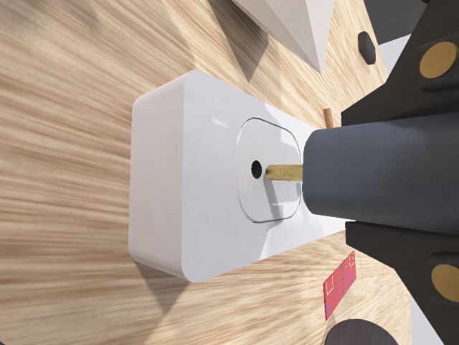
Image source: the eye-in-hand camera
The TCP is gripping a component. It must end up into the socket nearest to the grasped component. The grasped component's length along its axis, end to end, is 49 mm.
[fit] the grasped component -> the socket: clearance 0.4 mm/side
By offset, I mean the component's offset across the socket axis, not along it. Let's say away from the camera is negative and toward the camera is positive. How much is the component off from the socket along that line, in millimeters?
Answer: -3.9 mm
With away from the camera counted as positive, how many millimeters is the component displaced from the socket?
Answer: 3.9 mm
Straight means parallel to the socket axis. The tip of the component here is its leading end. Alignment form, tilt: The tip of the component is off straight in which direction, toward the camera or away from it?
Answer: The tip is off straight by 6° away from the camera.
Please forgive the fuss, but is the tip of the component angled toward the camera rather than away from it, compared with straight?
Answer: No
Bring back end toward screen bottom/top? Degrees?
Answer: Toward screen top, 3°
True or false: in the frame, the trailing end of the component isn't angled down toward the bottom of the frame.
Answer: False
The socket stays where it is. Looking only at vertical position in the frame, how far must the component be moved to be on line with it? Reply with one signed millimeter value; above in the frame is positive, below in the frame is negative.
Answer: +0.8 mm
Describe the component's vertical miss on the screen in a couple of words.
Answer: Too far down
